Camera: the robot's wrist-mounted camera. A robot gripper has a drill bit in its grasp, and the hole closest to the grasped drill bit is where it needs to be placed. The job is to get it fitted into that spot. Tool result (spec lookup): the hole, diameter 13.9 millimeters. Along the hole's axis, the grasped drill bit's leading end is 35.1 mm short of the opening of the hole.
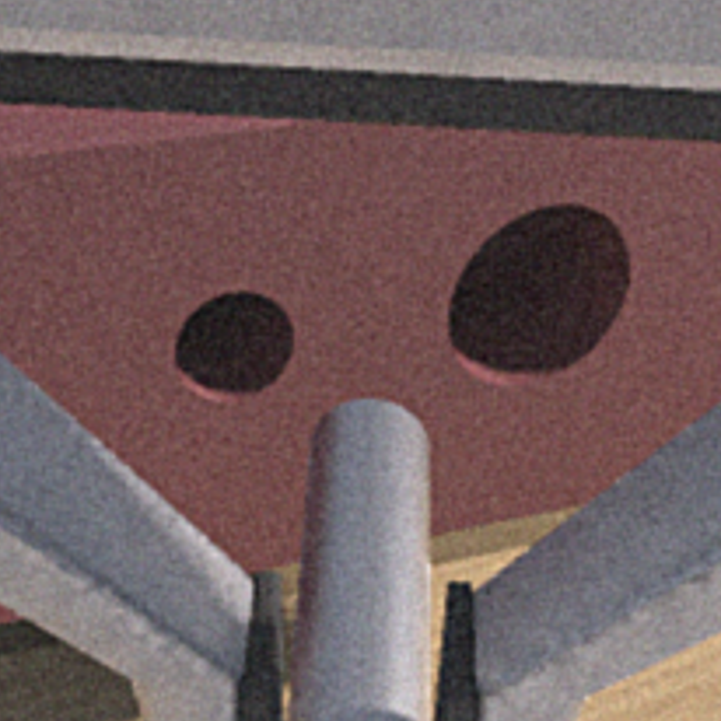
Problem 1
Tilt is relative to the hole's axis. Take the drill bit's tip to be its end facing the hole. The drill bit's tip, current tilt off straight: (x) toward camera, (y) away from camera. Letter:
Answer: y

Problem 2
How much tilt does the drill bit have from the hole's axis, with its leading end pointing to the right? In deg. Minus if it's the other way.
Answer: +19

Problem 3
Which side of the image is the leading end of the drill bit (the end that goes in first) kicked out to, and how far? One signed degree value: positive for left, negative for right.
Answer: -19°

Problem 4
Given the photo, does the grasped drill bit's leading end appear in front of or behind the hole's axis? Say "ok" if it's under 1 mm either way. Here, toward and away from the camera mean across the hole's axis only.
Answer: In front

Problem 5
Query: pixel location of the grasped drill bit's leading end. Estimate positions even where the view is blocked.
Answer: (369, 442)

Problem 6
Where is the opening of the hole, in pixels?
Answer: (235, 347)

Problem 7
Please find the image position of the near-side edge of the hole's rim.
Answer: (208, 299)

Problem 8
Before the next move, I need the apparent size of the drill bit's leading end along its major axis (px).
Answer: 95

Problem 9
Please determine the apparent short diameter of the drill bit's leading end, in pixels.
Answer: 78

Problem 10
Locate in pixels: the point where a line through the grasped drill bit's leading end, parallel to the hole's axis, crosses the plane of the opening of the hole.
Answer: (261, 246)

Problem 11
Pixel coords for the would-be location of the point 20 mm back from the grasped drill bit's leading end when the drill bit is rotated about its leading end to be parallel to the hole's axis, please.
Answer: (448, 586)

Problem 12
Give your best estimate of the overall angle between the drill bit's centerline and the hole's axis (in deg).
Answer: 21
